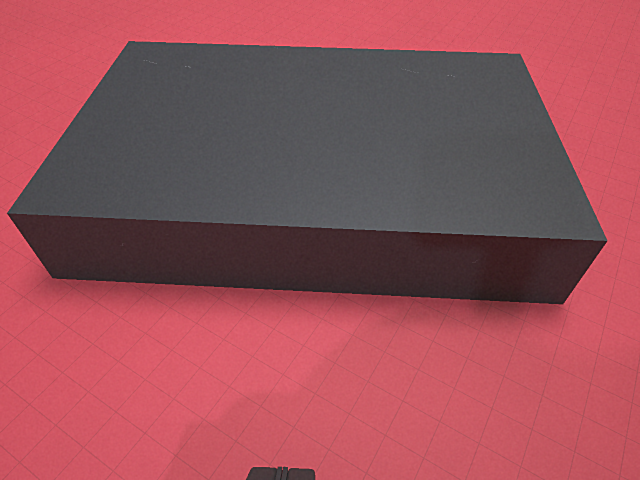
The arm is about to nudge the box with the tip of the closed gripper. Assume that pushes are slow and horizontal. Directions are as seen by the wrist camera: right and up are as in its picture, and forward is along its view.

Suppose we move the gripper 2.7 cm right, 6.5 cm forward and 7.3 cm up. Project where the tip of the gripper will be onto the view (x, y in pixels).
(364, 205)

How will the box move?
It slides, and turns counterclockwise by about 10° (seen from above).
